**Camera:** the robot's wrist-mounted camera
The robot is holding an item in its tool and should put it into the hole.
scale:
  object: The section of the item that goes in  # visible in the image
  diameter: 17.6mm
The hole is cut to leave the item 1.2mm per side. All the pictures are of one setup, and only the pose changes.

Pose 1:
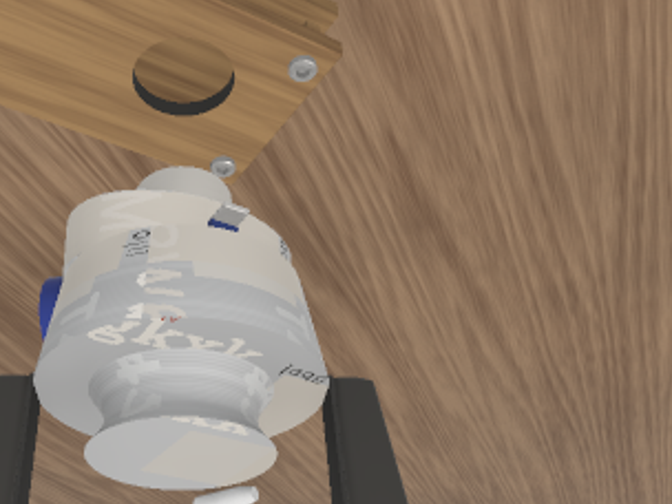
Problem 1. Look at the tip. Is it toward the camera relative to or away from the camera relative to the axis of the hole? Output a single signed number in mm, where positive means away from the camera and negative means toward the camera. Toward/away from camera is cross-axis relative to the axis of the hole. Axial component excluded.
0.0
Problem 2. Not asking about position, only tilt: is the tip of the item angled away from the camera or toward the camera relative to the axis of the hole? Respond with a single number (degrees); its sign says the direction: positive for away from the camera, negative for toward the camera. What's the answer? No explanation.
0
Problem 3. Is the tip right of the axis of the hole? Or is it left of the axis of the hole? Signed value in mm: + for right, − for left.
0.0

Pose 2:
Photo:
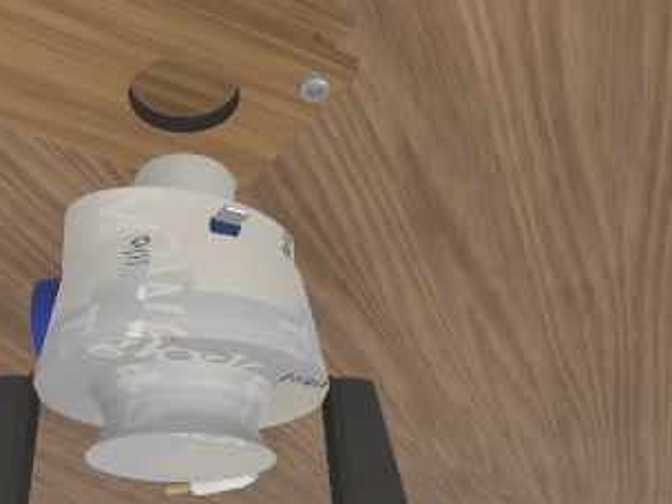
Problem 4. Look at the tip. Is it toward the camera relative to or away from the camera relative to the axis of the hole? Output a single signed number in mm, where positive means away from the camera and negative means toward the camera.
2.9
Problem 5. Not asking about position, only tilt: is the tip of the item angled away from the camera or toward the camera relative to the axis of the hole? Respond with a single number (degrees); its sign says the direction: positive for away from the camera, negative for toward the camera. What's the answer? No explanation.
-3
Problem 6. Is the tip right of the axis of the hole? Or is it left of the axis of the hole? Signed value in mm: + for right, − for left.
0.1

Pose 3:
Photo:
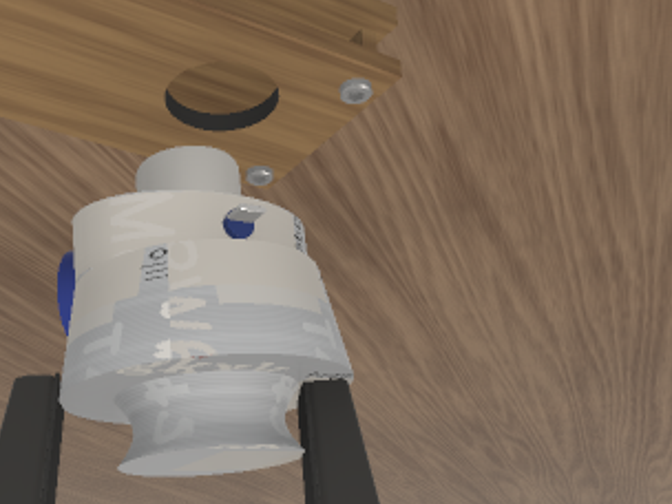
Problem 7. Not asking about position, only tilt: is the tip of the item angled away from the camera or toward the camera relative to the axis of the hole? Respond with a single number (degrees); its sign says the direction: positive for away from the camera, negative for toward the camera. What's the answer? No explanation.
-3
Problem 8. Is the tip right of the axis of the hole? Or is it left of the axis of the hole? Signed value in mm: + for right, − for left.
-6.0

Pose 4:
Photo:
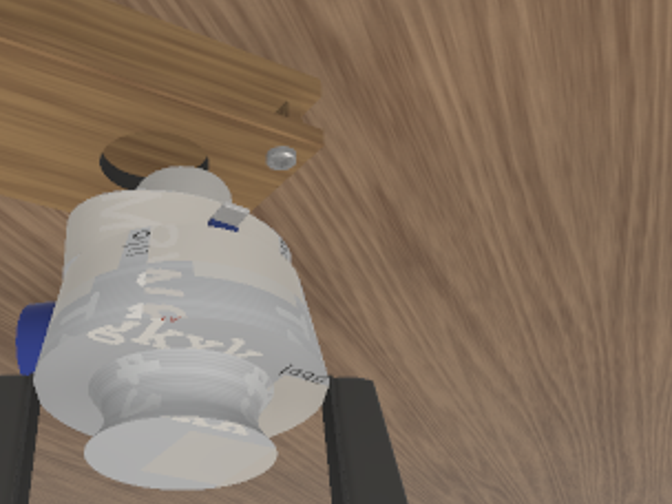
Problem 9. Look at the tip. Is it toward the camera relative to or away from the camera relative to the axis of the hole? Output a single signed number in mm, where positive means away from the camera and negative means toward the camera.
-0.5
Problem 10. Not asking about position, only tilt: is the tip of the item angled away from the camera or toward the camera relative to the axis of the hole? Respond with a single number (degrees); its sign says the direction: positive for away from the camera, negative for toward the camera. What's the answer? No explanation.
7
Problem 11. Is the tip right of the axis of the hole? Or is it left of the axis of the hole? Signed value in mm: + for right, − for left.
5.2

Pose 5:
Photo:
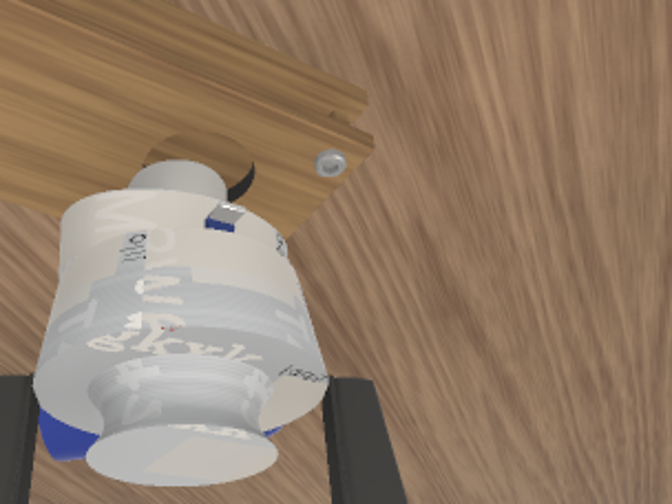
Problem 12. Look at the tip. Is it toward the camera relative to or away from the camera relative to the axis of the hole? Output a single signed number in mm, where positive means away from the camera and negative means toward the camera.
1.5
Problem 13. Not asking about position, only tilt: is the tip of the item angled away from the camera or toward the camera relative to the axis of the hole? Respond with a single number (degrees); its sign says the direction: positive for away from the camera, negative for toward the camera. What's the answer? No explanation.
-6
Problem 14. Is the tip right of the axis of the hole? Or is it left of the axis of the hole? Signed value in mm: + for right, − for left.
-3.8

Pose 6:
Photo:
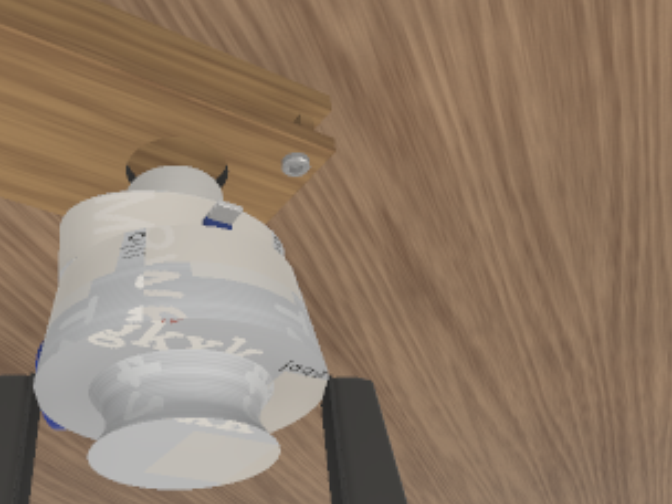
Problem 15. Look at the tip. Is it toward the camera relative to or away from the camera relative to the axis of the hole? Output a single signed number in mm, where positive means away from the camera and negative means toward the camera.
-9.4
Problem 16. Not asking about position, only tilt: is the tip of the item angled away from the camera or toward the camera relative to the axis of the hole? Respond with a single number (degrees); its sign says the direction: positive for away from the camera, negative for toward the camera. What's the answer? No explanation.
0
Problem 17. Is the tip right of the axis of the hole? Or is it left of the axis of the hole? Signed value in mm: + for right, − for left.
-0.6
